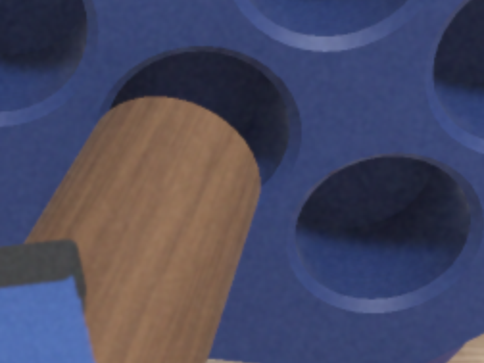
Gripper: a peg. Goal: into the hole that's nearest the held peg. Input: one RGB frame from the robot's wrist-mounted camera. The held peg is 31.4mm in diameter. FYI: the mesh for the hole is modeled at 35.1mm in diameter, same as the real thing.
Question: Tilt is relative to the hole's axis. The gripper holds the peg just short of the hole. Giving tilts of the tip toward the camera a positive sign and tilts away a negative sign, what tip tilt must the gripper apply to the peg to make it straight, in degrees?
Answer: -3.4°
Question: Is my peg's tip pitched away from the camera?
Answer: No.
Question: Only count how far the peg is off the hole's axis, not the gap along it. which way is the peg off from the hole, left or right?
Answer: left
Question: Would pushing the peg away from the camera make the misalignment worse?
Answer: No
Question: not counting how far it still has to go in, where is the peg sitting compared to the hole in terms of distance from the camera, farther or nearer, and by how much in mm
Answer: nearer, 2.1 mm
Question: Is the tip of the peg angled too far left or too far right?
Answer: Too far right
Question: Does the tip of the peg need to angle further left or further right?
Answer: Further left
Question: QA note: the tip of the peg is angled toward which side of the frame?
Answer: Right
